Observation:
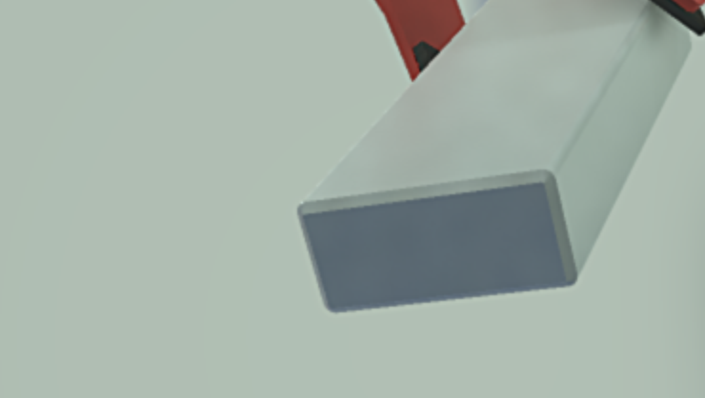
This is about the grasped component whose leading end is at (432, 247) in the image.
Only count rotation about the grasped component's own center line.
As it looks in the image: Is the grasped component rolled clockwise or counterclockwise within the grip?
Clockwise
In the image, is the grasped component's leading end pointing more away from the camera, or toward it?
Toward
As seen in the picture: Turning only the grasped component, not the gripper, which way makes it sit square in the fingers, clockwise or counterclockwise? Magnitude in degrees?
Counterclockwise, 27°
